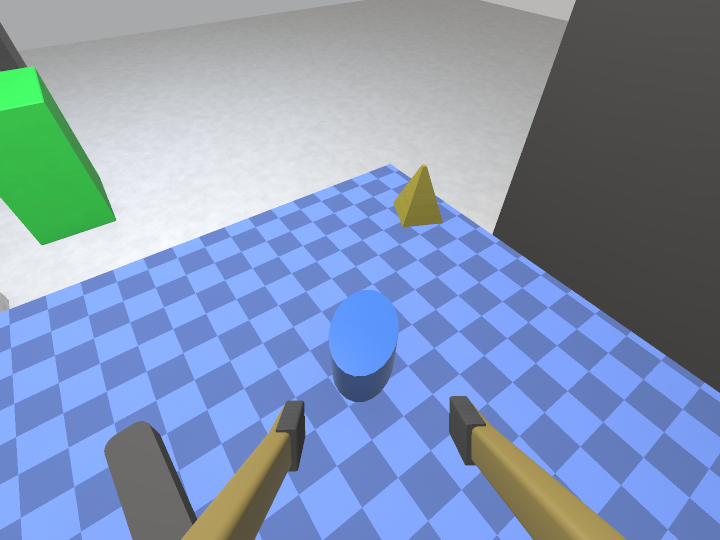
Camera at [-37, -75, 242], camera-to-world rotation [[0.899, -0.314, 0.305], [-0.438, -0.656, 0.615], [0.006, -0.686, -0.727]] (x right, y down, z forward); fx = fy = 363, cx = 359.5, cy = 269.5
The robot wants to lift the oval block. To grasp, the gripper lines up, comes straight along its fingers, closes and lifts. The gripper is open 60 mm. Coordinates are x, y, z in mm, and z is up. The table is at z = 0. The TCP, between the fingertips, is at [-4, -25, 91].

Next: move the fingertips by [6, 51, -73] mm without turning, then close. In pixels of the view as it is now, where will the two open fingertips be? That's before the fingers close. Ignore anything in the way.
[298, 387] and [390, 384]

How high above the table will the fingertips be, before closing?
18 mm

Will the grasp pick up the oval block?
No.
